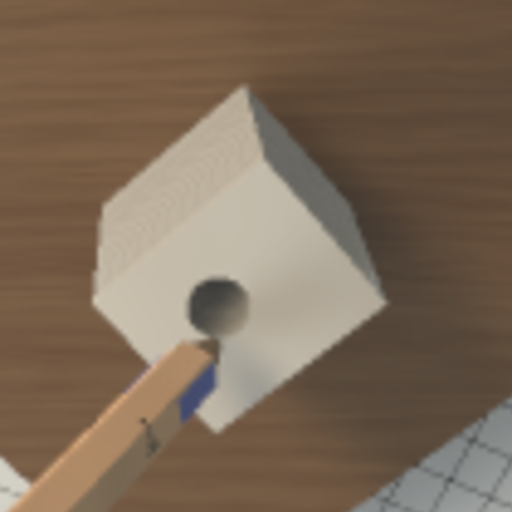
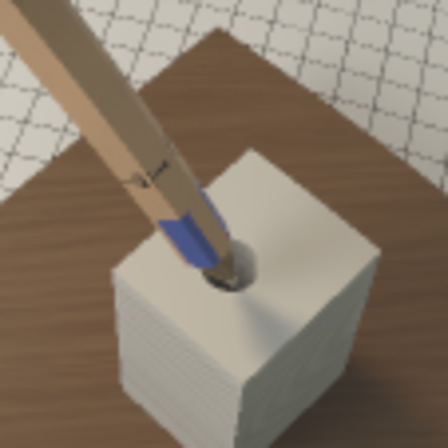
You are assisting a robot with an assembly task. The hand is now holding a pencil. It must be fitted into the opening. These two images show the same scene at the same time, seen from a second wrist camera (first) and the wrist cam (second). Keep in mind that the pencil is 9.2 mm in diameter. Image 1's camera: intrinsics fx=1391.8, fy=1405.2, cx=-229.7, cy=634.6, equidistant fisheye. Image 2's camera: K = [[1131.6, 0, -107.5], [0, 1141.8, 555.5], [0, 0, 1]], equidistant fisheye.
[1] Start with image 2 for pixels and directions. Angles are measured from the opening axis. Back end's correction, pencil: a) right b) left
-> a

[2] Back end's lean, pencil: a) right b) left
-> b

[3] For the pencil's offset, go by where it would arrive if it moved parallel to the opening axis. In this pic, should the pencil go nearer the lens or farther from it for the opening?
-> Farther

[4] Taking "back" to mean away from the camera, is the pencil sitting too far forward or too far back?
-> too far forward

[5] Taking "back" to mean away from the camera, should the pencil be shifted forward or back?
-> back
